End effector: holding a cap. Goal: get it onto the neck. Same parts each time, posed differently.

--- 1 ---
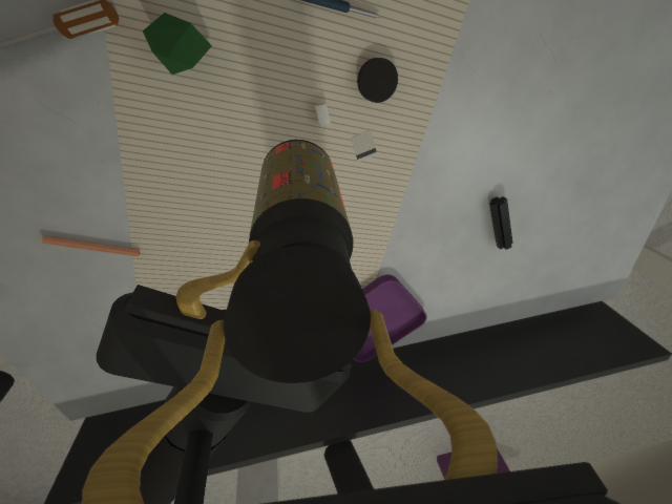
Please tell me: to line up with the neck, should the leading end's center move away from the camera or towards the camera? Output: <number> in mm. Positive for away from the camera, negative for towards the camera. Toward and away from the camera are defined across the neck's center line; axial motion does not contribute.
8.1
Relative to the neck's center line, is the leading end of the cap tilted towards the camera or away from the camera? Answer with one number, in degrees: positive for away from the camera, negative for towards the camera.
12.5

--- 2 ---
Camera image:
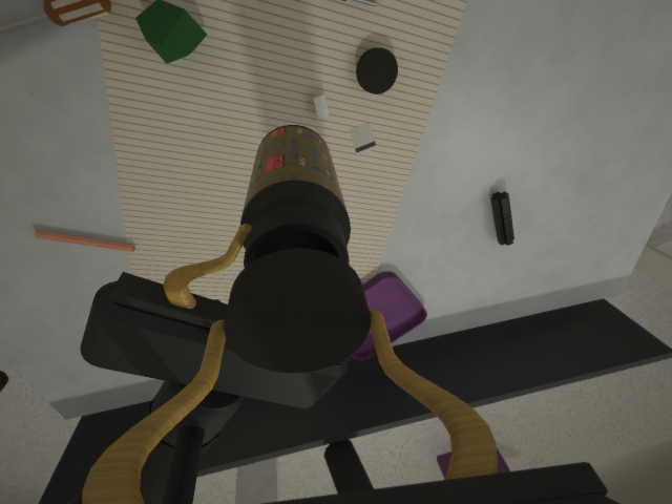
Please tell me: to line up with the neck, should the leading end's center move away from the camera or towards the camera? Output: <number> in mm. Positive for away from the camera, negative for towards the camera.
0.0
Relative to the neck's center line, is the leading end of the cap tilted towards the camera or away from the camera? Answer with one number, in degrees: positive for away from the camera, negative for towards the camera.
0.0

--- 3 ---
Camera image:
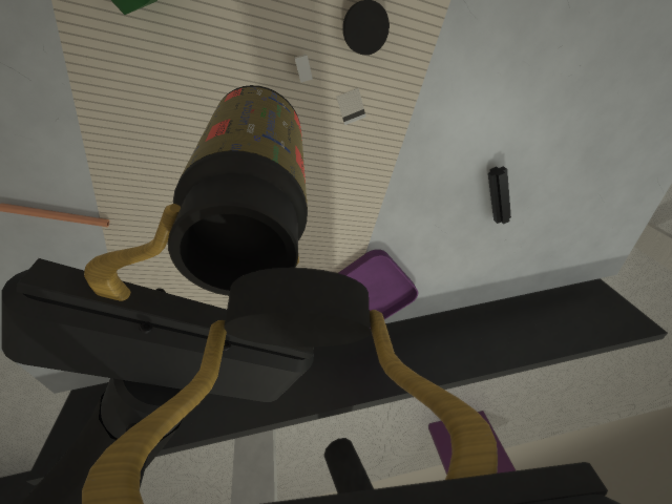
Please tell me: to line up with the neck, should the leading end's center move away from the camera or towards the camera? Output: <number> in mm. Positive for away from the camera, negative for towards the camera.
-8.1
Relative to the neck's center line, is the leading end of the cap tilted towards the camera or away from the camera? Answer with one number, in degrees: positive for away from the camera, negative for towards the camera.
-22.4

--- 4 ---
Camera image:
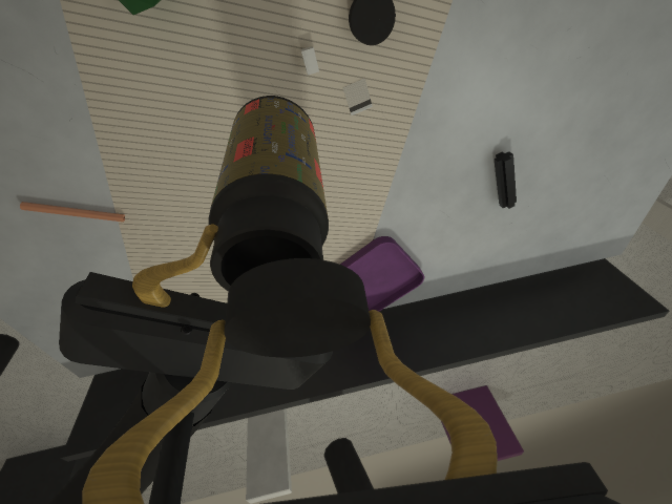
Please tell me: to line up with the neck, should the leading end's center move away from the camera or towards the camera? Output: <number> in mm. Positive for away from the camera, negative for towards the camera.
1.8
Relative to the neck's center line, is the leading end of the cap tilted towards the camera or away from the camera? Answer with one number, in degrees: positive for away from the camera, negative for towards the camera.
-8.8

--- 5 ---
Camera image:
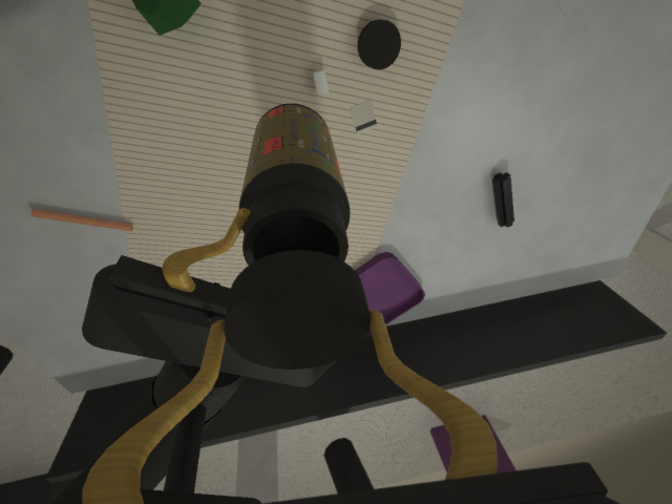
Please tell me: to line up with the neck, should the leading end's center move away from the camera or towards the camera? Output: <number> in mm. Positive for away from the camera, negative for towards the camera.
-3.0
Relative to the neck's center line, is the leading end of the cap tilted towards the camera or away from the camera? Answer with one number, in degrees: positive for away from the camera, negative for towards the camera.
-0.3

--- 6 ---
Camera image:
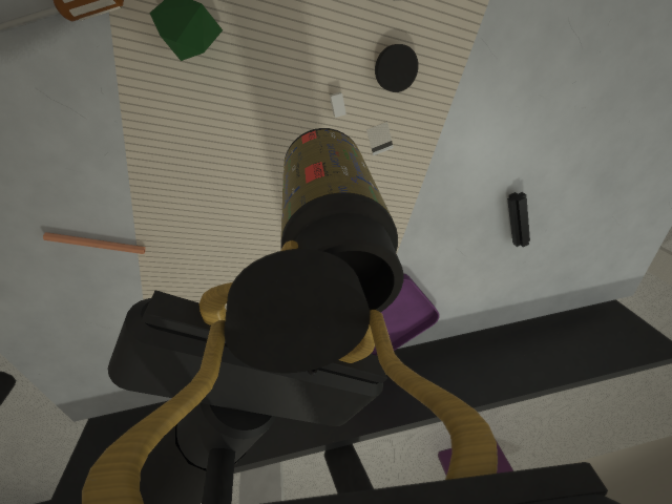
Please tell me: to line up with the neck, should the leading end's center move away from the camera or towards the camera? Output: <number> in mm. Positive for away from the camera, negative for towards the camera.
1.2
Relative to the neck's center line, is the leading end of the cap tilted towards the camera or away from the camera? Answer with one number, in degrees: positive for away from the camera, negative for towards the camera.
-0.4

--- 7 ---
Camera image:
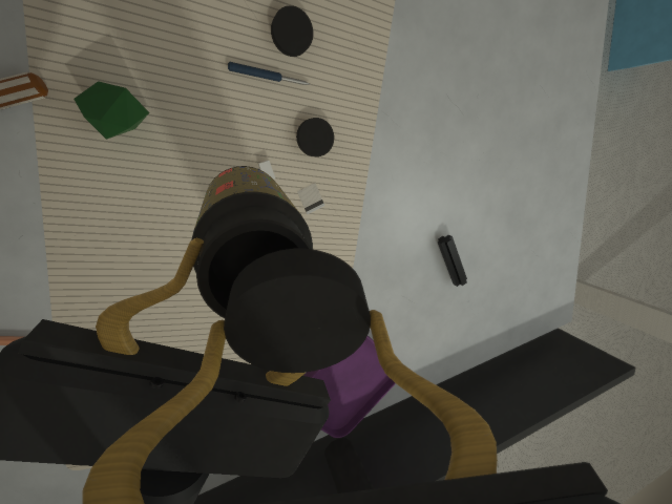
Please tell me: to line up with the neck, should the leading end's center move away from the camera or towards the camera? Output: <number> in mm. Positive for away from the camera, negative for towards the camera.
-9.7
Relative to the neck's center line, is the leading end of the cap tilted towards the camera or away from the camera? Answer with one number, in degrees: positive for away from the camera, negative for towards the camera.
-12.6

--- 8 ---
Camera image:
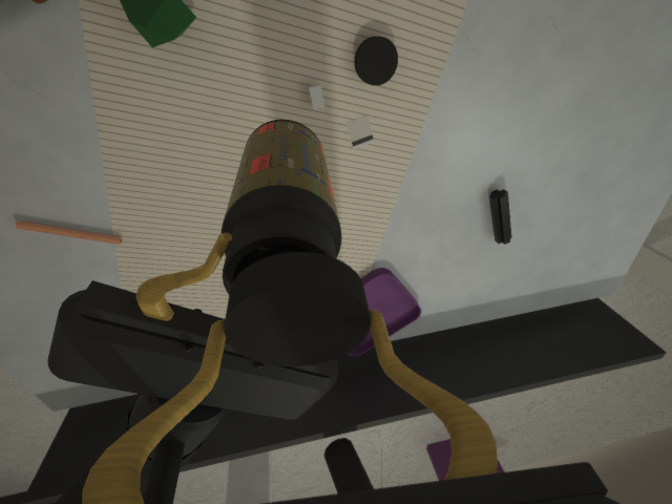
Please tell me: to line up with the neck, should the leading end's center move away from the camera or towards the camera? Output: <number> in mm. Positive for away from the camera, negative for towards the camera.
-1.0
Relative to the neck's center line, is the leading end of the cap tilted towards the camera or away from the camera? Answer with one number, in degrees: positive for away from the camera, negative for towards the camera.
-5.2
